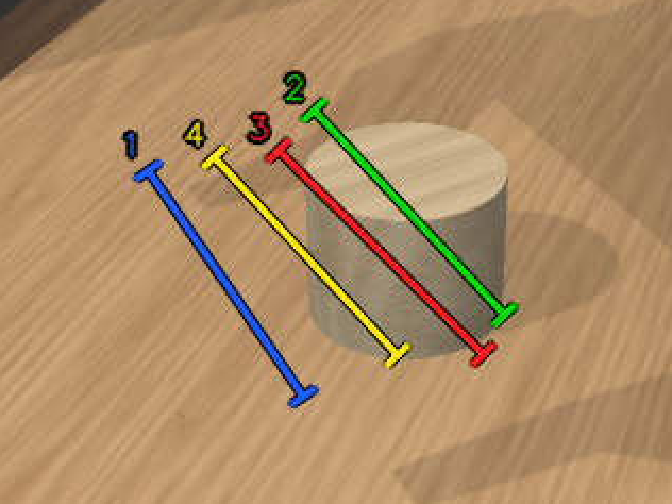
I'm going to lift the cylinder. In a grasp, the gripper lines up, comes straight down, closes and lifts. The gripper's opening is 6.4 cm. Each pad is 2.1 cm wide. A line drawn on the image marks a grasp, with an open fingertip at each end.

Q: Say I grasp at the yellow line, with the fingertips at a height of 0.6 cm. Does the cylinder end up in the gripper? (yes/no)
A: yes
